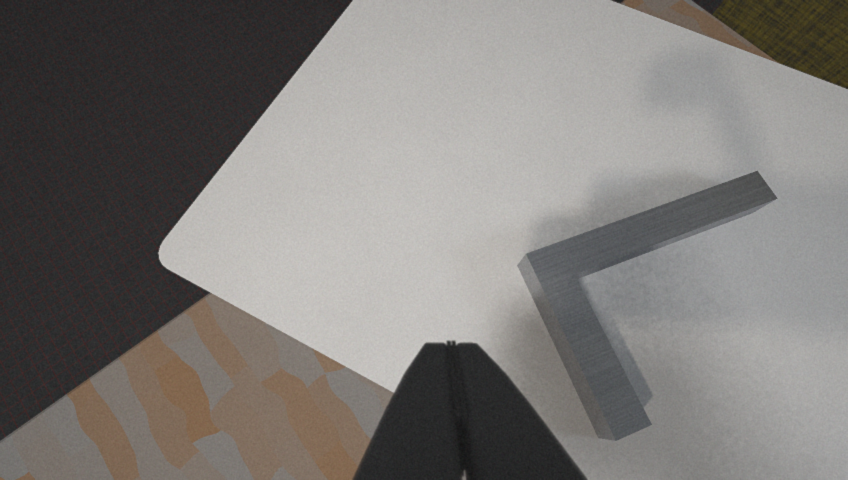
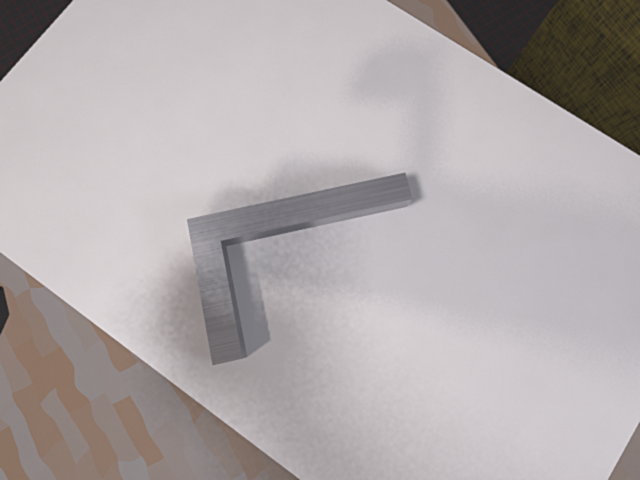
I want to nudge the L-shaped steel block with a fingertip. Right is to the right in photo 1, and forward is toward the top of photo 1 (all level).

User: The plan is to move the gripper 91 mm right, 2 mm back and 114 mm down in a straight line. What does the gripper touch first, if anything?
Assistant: The L-shaped steel block
